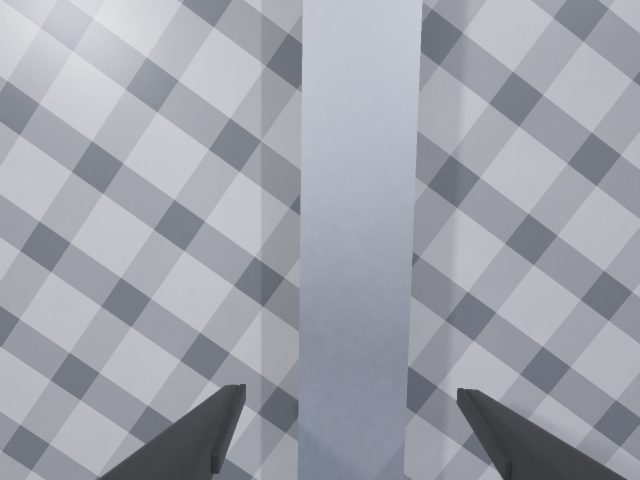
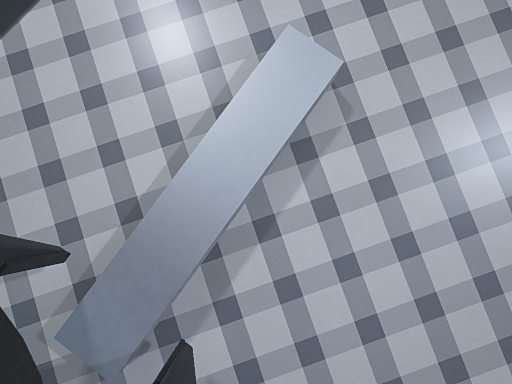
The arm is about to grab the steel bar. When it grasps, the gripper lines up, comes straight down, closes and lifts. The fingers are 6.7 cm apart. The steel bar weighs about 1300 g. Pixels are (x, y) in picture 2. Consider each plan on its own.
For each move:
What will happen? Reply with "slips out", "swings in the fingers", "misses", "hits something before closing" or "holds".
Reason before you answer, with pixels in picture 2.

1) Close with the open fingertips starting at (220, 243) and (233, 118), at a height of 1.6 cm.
Way in: a finger hits the steel bar at (228, 110).
Answer: hits something before closing

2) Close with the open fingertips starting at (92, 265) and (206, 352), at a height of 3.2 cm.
Way in: clear.
Between the pads: nothing. They close 0.7 cm short of it.
Answer: misses

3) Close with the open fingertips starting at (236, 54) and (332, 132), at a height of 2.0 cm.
Way in: clear.
The fingers overlap it by 0.5 cm from their tips.
Width at the pads: 3.5 cm
Once gripped, the pads press on it head-on.
Weight: about 1300 g
Center of mass: (208, 196), 6.8 cm horizontally from the middle of where it's gripped
That's more twist than the pads can resist.
Answer: swings in the fingers

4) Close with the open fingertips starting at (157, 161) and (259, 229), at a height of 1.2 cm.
Way in: clear.
The fingers overlap it by 1.3 cm from their tips.
Width at the pads: 3.5 cm
Once gripped, the pads press on it head-on.
Weight: about 1300 g
Center of mass: (208, 196), 0.1 cm horizontally from the middle of where it's gripped
The pads can hold that.
Answer: holds

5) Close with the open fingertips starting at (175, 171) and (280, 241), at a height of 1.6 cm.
Way in: clear.
The fingers overlap it by 0.8 cm from their tips.
Width at the pads: 3.5 cm
Once gripped, the pads press on it head-on.
Weight: about 1300 g
Center of mass: (208, 196), 0.1 cm horizontally from the middle of where it's gripped
The pads can hold that.
Answer: holds

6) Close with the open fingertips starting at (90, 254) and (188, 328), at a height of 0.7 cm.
Way in: clear.
The fingers overlap it by 1.7 cm from their tips.
Width at the pads: 3.5 cm
Once gripped, the pads press on it head-on.
Weight: about 1300 g
Center of mass: (208, 196), 6.3 cm horizontally from the middle of where it's gripped
That's more twist than the pads can resist.
Answer: swings in the fingers

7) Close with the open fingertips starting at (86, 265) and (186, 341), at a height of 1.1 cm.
Way in: clear.
The fingers overlap it by 1.4 cm from their tips.
Width at the pads: 3.5 cm
Once gripped, the pads press on it head-on.
Weight: about 1300 g
Center of mass: (208, 196), 6.8 cm horizontally from the middle of where it's gripped
That's more twist than the pads can resist.
Answer: swings in the fingers

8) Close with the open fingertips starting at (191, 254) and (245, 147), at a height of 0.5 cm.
Way in: a finger hits the steel bar at (186, 262).
Answer: hits something before closing
